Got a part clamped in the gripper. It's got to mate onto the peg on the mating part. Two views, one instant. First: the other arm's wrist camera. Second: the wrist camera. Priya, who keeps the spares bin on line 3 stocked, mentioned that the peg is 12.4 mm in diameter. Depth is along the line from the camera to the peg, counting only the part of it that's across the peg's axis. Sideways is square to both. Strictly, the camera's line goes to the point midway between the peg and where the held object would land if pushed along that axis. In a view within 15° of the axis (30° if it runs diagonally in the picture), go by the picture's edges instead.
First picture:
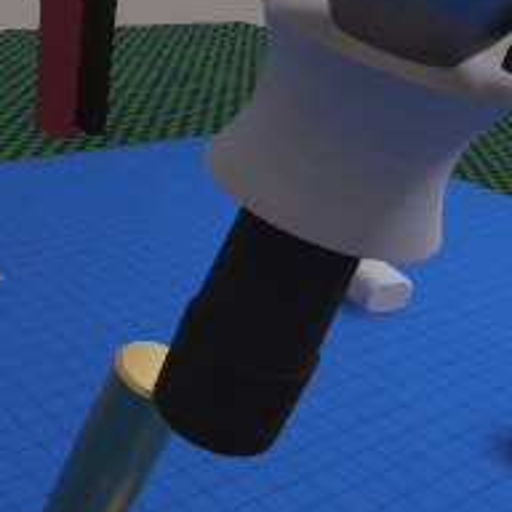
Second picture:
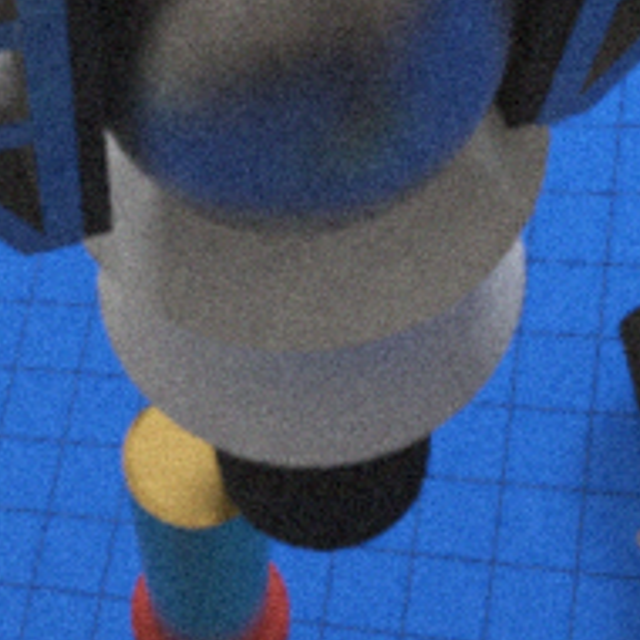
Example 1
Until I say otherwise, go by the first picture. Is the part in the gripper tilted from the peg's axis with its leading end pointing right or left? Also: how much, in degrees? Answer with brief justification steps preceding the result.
Leading end at (214, 409)
50 mm back along its center line: (394, 39)
If it were straight, that would be at (426, 53)
The difference has a component of 34.3 px left
At about 10.56 px/mm, that's 34.3 / 10.56 = 3.2 mm
Its tail end leans asin(3.2 / 50) = 4° that way, so its leading end points right
Answer: 4 degrees right
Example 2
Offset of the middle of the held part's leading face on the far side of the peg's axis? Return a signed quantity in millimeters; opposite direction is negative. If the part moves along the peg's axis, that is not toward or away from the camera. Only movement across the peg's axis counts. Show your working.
The first picture: leading end at (214, 409), peg at (158, 367)
The second picture: leading end at (322, 449), peg at (196, 451)
Let g be the gap along the axis, d the offset away from the first picture's camera, and s the offset to the right in the first picture
s ≈ 9.2 mm
In the first picture it looks -1.5 mm out along the axis: 0.8 g + 0.59 d - 0.03 s = -1.5
In the second picture it looks -0.6 mm out along the axis: 0.37 g + 0.88 d + 0.28 s = -0.6
Solving: g = 1.6 mm, d = -4.3 mm
Answer: -4.3
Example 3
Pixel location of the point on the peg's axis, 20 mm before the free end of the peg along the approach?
(218, 252)
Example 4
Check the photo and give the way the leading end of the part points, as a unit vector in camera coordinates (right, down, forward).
[-0.26, 0.79, 0.56]
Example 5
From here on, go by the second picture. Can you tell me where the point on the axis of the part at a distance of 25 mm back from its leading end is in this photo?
(312, 318)
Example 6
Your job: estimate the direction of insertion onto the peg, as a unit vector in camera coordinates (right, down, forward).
[0.03, 0.49, 0.87]
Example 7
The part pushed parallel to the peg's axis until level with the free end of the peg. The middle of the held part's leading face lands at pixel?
(321, 456)
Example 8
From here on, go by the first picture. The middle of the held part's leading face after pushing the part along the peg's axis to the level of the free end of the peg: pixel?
(209, 418)
